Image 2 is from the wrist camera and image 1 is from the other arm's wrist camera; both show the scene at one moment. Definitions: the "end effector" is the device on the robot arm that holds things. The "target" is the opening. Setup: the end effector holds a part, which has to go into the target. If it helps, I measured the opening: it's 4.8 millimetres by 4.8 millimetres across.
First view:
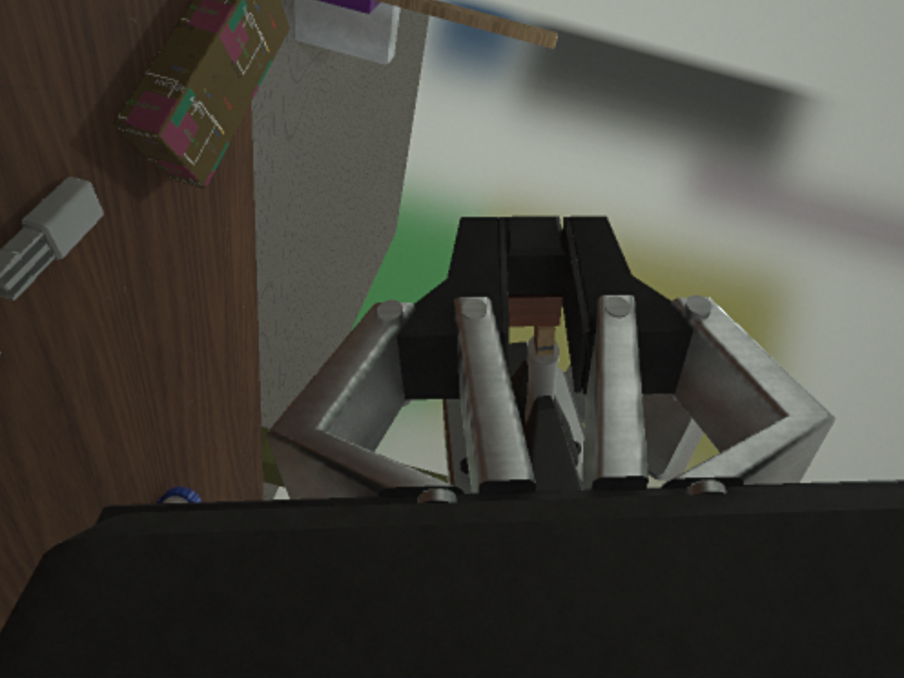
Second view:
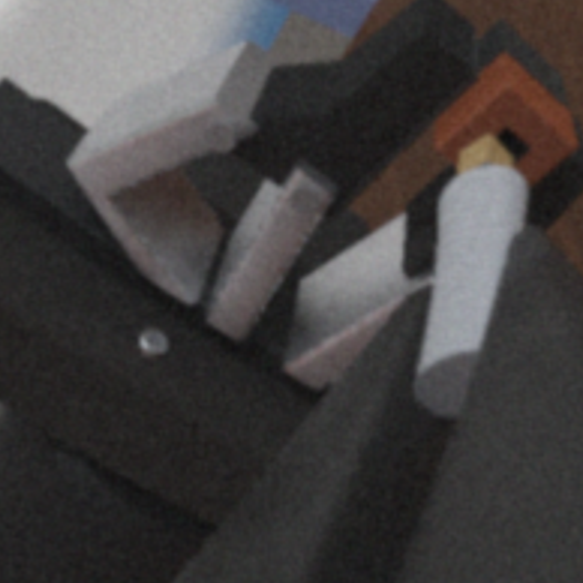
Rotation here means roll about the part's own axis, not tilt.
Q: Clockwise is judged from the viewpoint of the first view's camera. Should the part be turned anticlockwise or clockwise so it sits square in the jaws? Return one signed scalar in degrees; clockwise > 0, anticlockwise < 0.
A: 0
